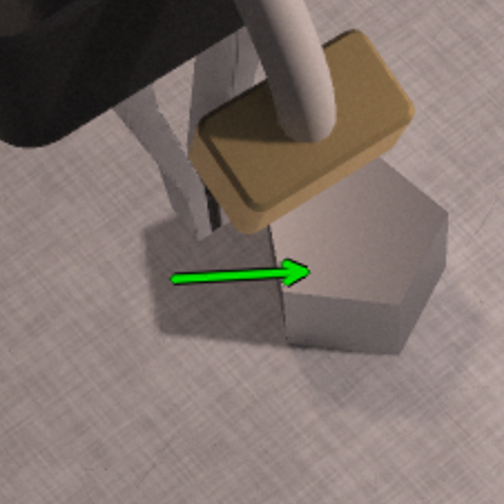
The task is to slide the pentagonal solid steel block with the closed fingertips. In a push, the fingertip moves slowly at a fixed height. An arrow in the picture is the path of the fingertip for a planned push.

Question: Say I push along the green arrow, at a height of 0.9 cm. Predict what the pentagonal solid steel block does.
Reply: It slides along with almost no turn.
